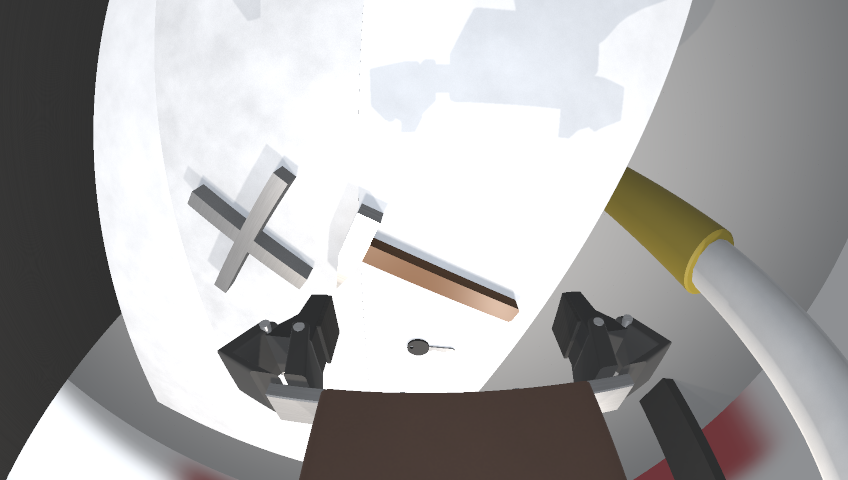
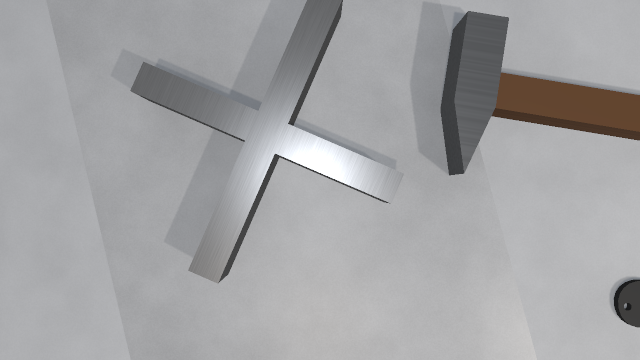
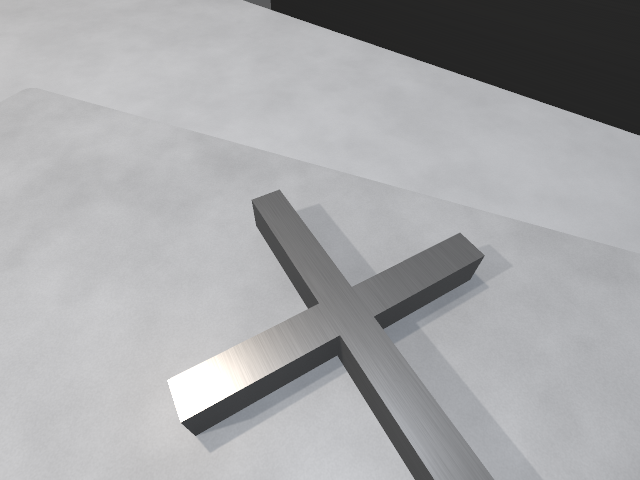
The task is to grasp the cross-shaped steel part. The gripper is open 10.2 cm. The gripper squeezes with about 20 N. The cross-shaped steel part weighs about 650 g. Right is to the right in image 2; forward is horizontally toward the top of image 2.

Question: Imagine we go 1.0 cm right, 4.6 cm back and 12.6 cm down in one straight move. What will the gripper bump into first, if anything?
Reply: The hammer
